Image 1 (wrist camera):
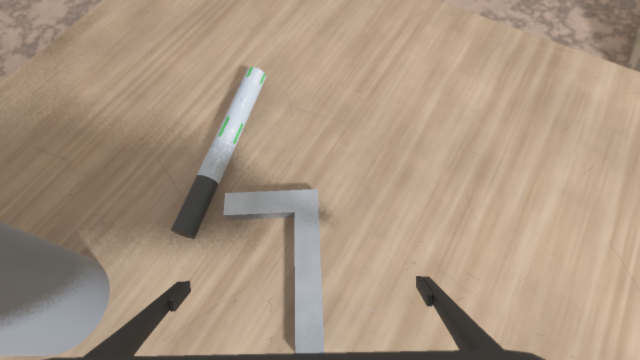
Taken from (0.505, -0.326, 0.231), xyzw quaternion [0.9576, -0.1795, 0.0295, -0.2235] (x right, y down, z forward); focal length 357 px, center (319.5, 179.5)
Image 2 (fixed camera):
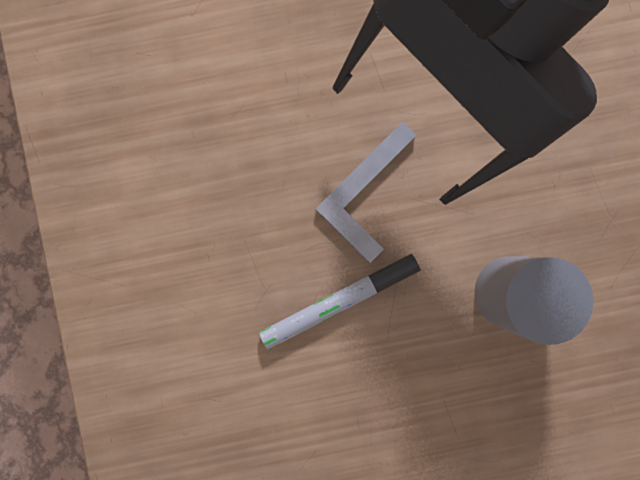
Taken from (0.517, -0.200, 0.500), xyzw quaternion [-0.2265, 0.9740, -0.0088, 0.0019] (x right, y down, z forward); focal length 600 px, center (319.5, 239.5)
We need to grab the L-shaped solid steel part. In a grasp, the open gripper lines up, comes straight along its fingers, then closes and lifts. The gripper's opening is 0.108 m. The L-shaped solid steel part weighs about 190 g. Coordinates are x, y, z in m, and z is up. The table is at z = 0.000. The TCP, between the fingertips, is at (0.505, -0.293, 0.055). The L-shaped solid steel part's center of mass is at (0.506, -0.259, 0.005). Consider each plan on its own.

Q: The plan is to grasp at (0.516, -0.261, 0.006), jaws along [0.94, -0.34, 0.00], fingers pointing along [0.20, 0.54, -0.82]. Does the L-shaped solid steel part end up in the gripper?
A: Yes.

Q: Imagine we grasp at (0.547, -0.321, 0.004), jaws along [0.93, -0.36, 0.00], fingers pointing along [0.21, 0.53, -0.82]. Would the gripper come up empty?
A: Yes

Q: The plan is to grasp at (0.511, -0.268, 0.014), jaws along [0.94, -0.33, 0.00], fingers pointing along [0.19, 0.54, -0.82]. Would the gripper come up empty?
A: Yes

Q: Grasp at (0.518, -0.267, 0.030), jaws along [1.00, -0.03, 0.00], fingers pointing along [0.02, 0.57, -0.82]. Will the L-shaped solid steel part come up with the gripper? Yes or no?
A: No

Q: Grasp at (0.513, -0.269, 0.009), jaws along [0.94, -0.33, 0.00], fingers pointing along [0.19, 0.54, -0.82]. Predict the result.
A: It's held firmly, and lifts cleanly.

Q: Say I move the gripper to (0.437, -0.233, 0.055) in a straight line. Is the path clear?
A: No.

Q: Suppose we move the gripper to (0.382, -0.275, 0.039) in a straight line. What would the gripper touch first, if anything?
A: The plastic cylinder

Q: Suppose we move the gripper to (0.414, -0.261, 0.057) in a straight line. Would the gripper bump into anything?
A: Yes.
